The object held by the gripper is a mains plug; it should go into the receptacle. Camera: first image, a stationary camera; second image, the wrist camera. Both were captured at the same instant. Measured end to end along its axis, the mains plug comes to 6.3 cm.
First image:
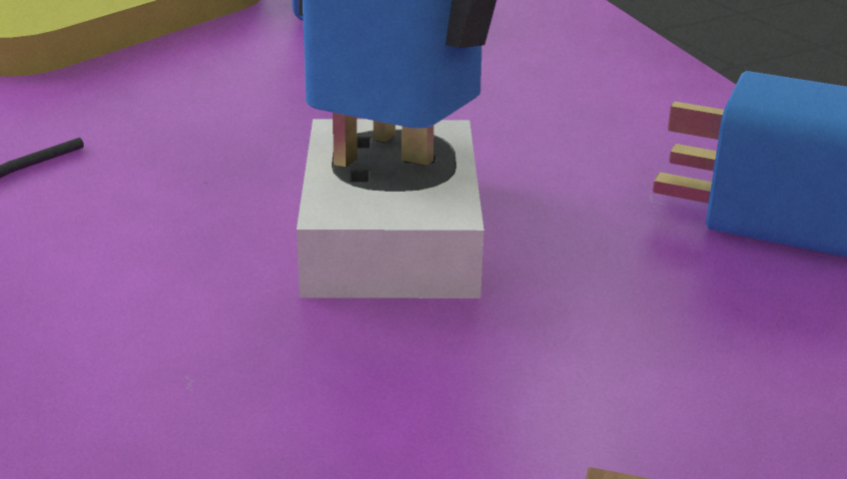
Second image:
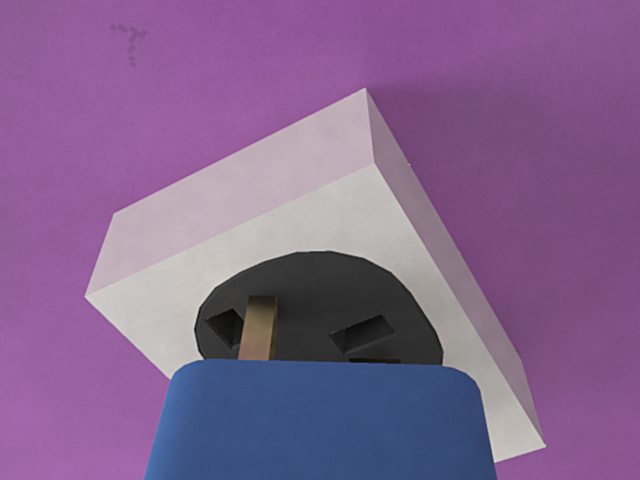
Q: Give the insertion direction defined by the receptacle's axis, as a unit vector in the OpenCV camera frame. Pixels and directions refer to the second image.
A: [0.00, -0.63, 0.78]
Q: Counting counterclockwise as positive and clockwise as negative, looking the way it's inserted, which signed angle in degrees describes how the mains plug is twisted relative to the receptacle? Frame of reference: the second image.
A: -29.3°
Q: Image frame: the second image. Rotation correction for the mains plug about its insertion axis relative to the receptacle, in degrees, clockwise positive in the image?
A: -29.3
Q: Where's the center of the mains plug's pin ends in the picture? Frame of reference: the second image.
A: (326, 364)
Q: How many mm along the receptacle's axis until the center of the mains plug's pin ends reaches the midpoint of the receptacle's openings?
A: 1.4 mm
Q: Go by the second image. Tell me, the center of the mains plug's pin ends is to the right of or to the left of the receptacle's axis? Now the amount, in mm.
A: right, 0.8 mm
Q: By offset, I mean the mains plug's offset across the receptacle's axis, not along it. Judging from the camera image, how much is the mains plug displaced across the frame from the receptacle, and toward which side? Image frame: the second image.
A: 0.8 mm toward the right
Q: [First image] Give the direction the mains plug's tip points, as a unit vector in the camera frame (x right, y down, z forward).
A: [-0.01, 0.90, 0.43]
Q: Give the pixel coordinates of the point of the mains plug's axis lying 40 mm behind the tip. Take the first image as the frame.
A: (394, 19)
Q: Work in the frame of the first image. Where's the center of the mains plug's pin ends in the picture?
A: (394, 157)
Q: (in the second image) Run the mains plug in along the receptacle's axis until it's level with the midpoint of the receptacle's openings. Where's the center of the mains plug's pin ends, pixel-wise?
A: (326, 357)
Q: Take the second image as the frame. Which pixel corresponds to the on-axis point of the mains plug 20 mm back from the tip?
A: (322, 468)
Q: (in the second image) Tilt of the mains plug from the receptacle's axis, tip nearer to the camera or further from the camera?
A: further
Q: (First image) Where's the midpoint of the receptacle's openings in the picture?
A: (394, 158)
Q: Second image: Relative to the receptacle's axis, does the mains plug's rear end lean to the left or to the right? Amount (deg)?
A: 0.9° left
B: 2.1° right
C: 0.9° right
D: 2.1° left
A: D
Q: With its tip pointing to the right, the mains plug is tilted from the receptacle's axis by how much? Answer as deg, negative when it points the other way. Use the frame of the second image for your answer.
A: 2.1
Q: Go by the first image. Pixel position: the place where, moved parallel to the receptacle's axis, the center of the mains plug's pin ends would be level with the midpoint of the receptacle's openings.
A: (394, 161)
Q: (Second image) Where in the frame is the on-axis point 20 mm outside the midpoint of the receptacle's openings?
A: (321, 459)
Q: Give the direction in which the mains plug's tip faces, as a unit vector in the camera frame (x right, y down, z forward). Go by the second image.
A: [0.04, -0.58, 0.81]
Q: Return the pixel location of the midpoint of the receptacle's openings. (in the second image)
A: (321, 351)
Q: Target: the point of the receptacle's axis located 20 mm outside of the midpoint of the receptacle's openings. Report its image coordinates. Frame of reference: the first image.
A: (394, 94)
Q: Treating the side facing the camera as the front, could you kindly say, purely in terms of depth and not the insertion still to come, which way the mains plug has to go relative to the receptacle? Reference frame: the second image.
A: Toward the front
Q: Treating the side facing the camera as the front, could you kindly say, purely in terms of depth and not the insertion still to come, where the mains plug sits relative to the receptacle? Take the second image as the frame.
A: Behind it
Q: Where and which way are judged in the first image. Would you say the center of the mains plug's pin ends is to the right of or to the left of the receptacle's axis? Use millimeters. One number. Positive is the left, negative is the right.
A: 0.0
